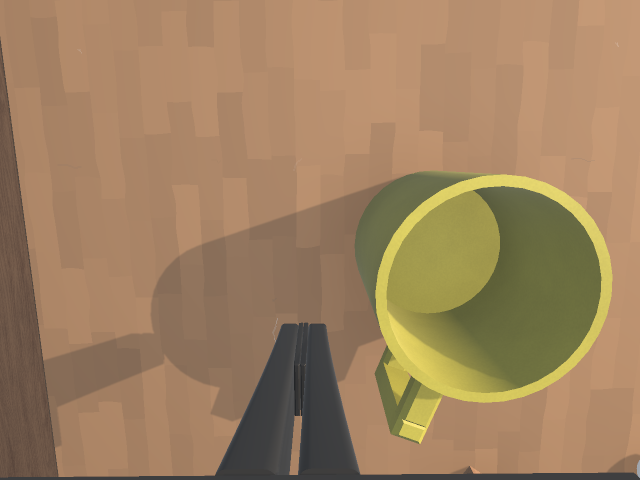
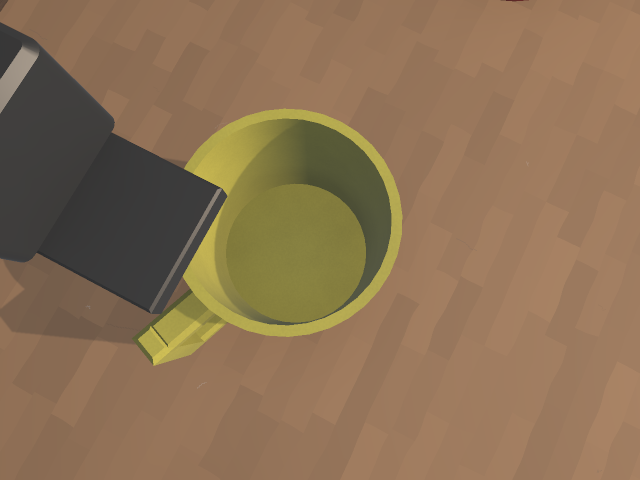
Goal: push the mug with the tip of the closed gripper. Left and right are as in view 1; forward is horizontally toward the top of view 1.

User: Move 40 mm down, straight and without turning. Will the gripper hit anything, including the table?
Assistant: No

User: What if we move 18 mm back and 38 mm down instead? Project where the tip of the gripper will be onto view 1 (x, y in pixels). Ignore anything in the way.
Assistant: (307, 345)

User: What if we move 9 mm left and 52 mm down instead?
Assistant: (289, 299)
